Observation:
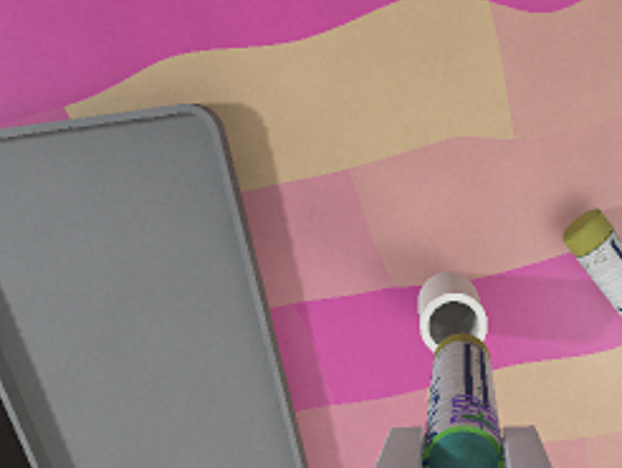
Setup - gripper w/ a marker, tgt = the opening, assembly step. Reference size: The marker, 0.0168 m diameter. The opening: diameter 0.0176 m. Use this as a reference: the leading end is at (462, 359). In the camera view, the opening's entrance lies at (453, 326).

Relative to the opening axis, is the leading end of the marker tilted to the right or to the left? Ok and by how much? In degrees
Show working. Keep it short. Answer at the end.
Leading end at (462, 359)
50 mm back along its center line: (462, 426)
If it were straight, that would be at (478, 432)
The difference has a component of 14.2 px to the left
At about 4.35 px/mm, that's 14.2 / 4.35 = 3.3 mm
Its tail end leans asin(3.3 / 50) = 4° that way, so its leading end points to the right
So: 4 degrees right
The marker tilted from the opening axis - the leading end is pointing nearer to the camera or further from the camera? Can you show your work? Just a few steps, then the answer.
Leading end at (462, 359)
50 mm back along its center line: (462, 426)
If it were straight, that would be at (478, 432)
The difference has a component of 9.4 px nearer to the camera
At about 3.93 px/mm, that's 9.4 / 3.93 = 2.4 mm
Its tail end leans asin(2.4 / 50) = 3° that way, so its leading end points further from the camera
So: further
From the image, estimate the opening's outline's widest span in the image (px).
51
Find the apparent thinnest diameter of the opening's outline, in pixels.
49
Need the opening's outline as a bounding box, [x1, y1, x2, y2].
[428, 301, 479, 350]
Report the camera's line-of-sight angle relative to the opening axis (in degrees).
17
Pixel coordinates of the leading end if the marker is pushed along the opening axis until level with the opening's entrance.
(453, 323)
